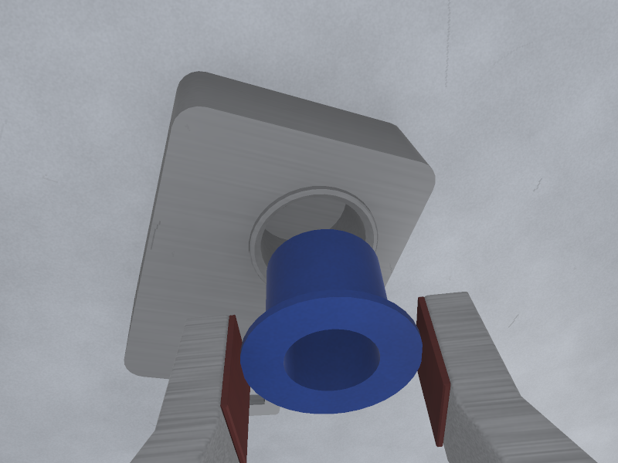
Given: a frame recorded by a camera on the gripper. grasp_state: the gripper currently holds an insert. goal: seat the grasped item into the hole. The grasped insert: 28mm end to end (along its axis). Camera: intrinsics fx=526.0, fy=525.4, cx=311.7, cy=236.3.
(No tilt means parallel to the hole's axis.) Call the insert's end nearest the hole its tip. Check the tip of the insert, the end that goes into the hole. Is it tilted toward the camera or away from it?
Toward the camera
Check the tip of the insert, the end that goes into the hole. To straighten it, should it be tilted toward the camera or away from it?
Away from it
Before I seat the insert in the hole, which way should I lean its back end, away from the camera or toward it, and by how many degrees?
Toward the camera, by 3 degrees.
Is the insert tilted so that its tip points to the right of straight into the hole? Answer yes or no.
yes
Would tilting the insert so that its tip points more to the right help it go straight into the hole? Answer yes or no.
no
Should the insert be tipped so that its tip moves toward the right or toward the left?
Its tip should move toward the left.
